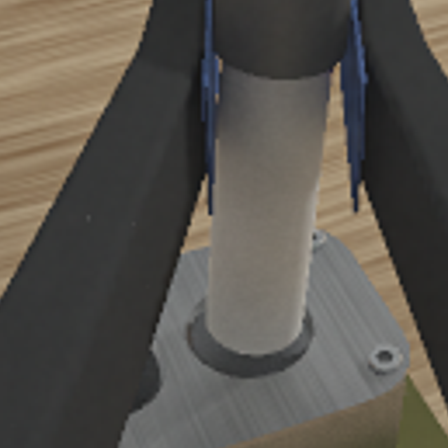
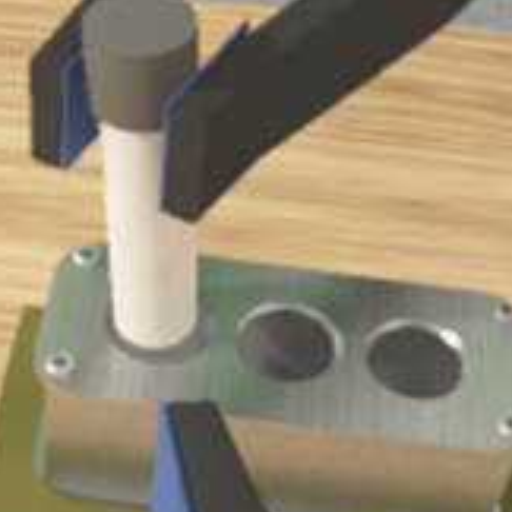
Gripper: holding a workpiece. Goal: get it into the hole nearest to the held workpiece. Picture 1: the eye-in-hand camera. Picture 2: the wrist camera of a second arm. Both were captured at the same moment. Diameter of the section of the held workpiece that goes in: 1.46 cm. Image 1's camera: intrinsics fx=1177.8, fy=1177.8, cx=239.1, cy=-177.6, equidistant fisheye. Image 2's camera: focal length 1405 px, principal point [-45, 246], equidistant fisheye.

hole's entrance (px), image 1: [249, 328]
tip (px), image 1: [253, 324]
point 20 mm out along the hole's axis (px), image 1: [248, 240]
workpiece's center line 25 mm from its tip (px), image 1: [264, 202]
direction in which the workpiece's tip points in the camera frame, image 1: [-0.05, 0.93, 0.37]
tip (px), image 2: [156, 320]
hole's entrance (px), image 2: [159, 323]
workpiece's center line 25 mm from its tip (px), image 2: [151, 221]
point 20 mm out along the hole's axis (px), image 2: [166, 244]
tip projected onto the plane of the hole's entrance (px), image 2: [156, 323]
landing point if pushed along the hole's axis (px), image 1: [253, 327]
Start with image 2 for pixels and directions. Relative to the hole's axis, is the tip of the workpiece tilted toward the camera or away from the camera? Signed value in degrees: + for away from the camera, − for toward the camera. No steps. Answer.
2
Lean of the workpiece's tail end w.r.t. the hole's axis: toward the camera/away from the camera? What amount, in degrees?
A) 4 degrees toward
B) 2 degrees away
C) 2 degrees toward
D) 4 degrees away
C
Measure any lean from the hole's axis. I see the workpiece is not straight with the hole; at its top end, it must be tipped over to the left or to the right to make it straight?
It must be tipped to the right.
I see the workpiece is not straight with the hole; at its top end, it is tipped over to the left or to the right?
It is tipped to the left.
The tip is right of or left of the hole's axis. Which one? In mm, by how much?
0.7 mm left
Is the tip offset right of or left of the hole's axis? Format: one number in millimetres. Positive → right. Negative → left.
-0.7
